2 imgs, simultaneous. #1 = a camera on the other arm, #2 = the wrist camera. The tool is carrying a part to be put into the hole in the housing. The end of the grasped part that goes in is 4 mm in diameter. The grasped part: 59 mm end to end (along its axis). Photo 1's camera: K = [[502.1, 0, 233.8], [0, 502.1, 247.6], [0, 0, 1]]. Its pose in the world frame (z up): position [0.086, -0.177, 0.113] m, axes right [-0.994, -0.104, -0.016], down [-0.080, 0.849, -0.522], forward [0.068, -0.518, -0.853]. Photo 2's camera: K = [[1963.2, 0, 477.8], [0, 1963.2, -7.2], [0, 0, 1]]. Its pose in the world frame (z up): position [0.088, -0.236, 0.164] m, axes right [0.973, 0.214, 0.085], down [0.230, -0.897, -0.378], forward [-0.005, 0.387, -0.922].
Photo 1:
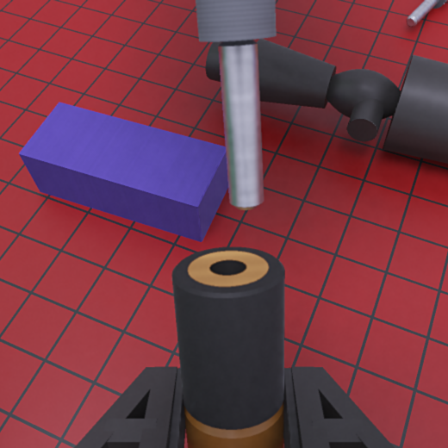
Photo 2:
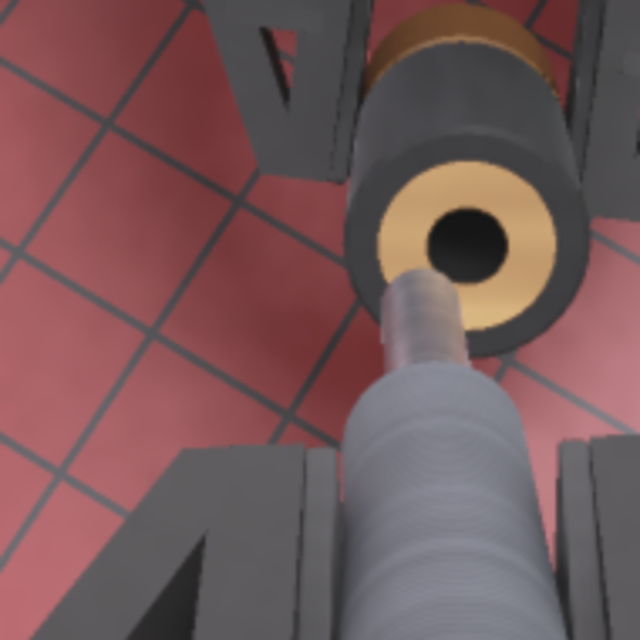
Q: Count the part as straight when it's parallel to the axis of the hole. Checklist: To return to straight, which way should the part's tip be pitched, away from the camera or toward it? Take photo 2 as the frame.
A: The tip should be pitched 1.7° toward the camera.
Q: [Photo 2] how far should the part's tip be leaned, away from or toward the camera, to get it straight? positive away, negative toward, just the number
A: -1.7°
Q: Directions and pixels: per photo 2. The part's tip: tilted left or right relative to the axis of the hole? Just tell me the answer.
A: Left
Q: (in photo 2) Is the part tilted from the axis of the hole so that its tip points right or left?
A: Left
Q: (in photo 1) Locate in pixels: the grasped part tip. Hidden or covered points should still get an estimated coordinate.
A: (247, 205)
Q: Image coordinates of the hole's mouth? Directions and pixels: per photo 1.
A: (228, 267)
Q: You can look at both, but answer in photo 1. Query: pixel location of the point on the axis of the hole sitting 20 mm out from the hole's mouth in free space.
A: (220, 96)
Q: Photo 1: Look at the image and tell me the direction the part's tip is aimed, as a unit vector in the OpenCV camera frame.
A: [0.06, 0.90, 0.43]
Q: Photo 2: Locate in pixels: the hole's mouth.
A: (467, 246)
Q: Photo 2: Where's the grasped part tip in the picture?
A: (420, 301)
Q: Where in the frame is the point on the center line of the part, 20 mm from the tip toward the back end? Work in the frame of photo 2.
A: (436, 468)
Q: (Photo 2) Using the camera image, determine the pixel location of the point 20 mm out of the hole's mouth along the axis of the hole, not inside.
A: (475, 399)
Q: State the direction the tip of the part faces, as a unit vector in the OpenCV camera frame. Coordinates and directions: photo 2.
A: [-0.06, -0.19, 0.98]
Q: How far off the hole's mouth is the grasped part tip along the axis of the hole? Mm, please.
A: 8 mm
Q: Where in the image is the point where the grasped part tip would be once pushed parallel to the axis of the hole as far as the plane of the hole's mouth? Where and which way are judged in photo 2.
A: (421, 249)
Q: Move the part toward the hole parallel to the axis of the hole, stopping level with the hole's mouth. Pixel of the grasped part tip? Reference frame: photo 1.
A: (248, 265)
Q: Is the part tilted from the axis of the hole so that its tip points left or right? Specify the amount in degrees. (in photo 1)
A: 1.8° right
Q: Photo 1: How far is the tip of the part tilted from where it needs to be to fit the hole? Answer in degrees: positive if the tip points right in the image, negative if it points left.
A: +1.8°
